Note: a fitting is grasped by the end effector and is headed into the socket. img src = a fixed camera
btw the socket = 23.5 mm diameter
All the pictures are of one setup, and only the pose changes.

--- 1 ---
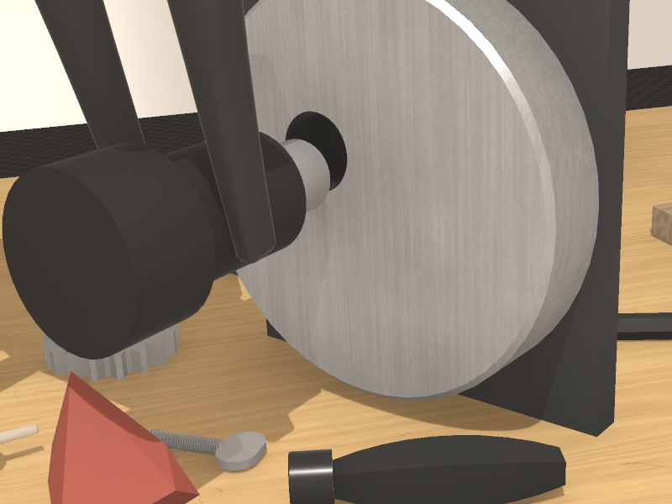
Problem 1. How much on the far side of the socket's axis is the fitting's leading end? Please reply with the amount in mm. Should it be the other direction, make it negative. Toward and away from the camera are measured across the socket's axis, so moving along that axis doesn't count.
1.2
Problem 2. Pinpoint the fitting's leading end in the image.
(302,174)
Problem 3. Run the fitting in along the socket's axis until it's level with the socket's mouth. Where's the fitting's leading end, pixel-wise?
(318,168)
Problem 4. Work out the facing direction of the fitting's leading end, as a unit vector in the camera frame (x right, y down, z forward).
[0.60, -0.29, 0.74]
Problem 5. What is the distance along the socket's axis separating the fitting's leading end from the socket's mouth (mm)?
7.0 mm

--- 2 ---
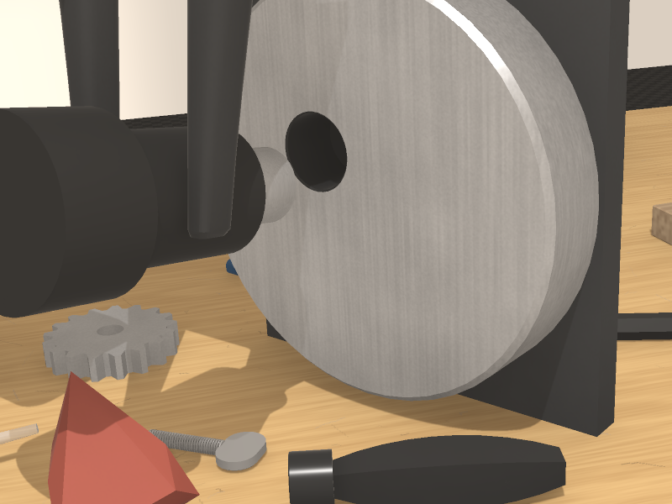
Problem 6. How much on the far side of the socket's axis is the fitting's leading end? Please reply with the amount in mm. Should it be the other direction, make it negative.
2.6
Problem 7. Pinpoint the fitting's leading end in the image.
(269,184)
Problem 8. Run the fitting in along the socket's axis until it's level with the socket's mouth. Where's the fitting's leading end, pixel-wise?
(314,168)
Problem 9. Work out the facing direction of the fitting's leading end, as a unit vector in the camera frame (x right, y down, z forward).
[0.63, -0.12, 0.77]
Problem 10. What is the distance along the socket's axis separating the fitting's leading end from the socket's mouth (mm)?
19.8 mm
